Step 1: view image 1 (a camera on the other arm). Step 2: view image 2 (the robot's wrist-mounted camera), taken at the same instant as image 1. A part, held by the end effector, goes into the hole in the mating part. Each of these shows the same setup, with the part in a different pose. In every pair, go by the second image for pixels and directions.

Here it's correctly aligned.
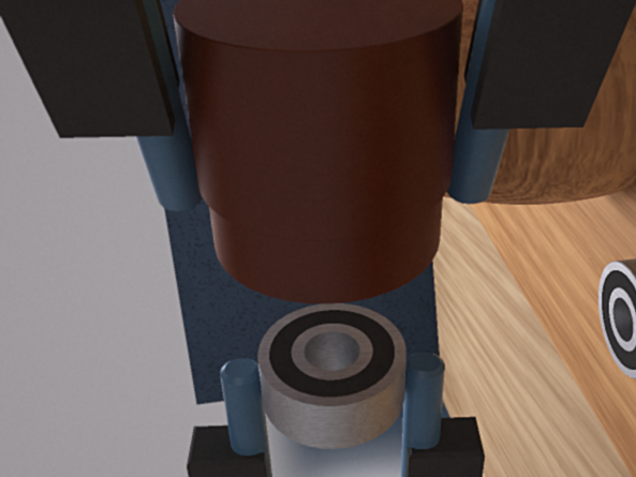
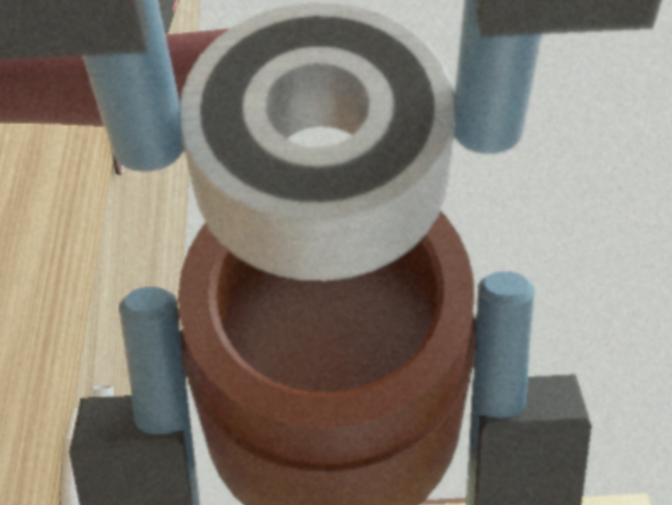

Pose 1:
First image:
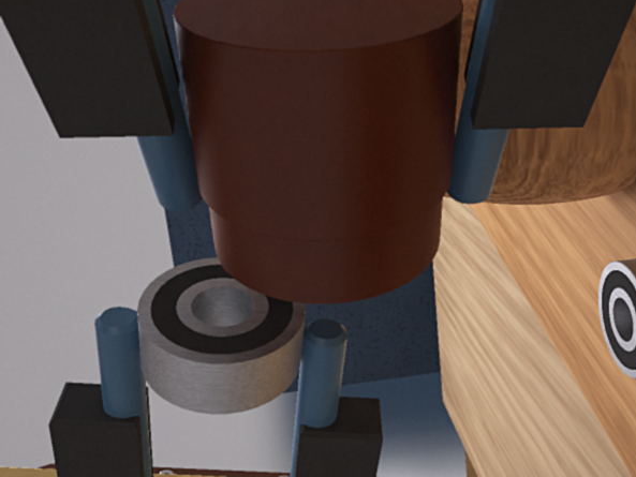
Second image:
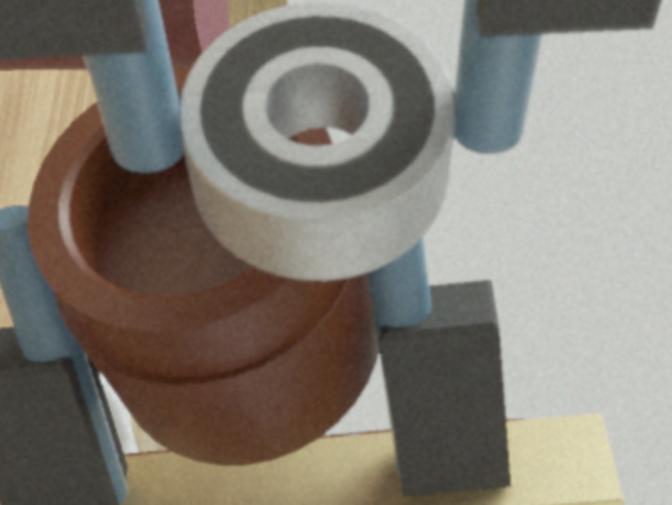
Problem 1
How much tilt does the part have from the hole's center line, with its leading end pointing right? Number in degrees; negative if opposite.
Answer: -6
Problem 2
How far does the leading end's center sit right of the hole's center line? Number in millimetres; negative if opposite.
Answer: 20.1
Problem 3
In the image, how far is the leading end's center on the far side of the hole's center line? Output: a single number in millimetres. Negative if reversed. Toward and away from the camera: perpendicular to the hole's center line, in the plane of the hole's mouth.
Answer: -14.2
